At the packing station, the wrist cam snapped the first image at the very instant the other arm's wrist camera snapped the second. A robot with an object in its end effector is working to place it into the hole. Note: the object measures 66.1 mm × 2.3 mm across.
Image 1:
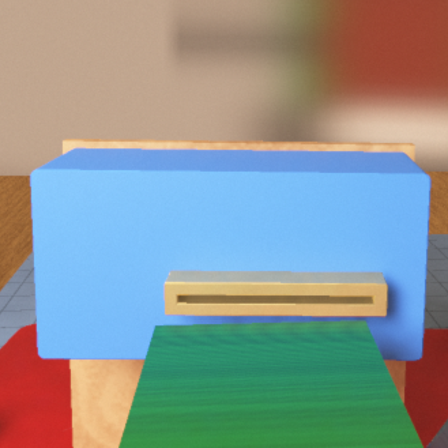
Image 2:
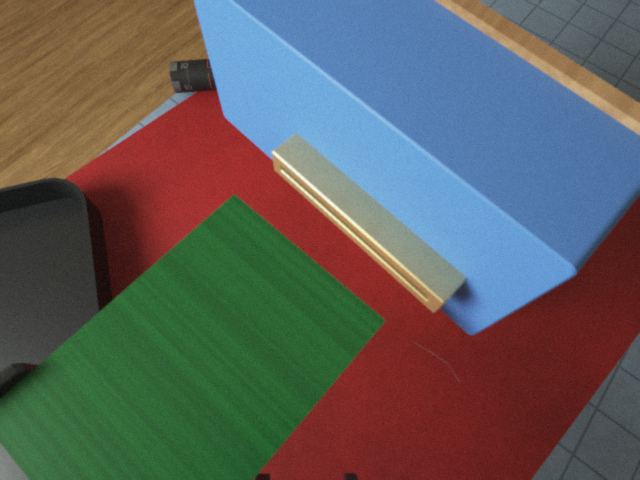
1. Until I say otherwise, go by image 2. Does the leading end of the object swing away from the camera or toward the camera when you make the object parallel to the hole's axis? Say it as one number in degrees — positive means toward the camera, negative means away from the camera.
2
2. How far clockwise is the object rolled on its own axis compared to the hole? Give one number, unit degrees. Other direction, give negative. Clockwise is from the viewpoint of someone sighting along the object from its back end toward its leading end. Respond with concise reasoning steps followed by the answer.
Across its leading end, its midline runs from (235, 196) to (384, 320)
Matched to the hole, that would run from (235, 196) to (384, 320)
So it's rolled about 0°
Answer: 0
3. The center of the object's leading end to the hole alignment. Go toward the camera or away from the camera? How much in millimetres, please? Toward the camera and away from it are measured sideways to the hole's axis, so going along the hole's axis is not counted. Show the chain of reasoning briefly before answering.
Image 2: leading end at (305, 254), hole at (350, 229)
Image 1: leading end at (261, 326), hole at (276, 299)
Let g be the gap along the axis, d the offset away from image 2's camera, and s the offset downward in image 2
s ≈ -3.8 mm
In image 2 it looks 16.0 mm out along the axis: 0.93 g + 0.37 d + 0.01 s = 16.0
In image 1 it looks 8.0 mm out along the axis: 0.38 g + 0.89 d + 0.24 s = 8.0
Solving: g = 16.0 mm, d = 3.2 mm
Answer: toward, 3.2 mm
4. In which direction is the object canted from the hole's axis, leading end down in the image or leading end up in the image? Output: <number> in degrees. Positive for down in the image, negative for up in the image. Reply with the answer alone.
-3
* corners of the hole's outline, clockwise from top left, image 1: (177, 295), (374, 296), (374, 304), (177, 303)
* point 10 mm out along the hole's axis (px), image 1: (276, 312)
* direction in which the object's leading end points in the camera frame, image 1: [-0.09, -0.13, 0.99]
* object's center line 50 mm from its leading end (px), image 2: (189, 372)
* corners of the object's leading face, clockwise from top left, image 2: (235, 194), (384, 319), (383, 320), (236, 197)
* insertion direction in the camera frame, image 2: [0.71, -0.64, 0.30]
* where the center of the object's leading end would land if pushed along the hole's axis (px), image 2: (339, 223)
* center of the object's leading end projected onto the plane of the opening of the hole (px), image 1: (263, 305)
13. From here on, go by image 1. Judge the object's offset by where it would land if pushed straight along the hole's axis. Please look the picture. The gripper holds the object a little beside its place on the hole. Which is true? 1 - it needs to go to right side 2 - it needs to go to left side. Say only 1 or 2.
1
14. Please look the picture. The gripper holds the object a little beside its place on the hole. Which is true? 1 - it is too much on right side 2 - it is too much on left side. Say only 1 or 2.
2
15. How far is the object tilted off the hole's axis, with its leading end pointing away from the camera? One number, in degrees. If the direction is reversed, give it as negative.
1
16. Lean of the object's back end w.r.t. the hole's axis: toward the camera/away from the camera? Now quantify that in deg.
toward, 1°
